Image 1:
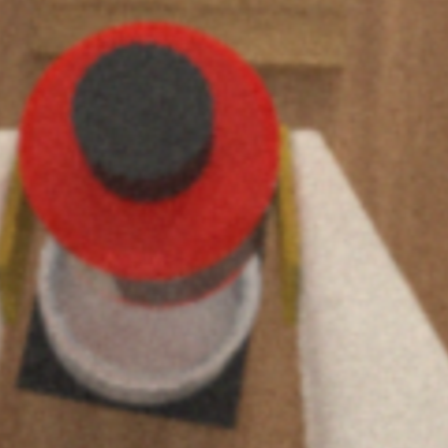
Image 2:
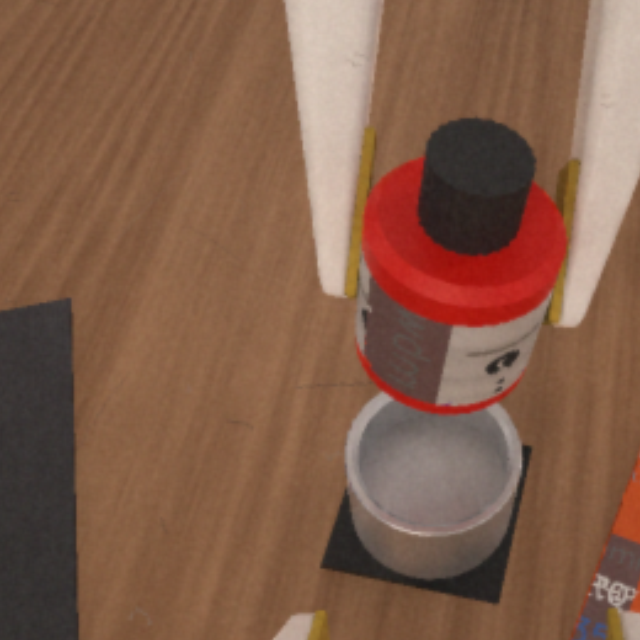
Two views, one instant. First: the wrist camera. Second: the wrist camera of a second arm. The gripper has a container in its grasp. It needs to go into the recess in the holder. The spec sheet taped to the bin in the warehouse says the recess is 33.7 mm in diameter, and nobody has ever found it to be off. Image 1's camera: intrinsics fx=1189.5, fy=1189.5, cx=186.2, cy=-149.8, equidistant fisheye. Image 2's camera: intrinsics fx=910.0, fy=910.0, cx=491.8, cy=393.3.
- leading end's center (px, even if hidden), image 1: (159, 203)
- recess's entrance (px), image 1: (149, 279)
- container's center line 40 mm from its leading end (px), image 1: (144, 122)
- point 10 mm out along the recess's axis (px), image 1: (152, 268)
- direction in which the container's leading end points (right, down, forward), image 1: [0.02, 0.50, 0.87]
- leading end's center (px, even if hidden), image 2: (441, 346)
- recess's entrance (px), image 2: (433, 451)
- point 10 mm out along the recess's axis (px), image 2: (434, 430)
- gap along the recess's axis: 45.0 mm
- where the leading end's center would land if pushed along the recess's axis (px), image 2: (436, 460)
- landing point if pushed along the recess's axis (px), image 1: (146, 268)
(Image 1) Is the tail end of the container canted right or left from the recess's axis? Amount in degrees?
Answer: left, 5°
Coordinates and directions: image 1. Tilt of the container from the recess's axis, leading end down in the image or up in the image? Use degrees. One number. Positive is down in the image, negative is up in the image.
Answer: -2
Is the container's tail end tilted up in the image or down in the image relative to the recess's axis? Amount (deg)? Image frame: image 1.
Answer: down, 2°
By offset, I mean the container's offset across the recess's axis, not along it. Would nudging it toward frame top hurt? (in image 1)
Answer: Yes
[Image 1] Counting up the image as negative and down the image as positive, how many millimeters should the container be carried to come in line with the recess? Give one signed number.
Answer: +2.1 mm
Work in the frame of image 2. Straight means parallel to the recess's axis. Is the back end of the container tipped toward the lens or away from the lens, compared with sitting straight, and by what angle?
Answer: Away from the lens, 2°
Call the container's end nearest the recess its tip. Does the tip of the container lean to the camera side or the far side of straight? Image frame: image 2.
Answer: It leans to the camera side, by 2°.
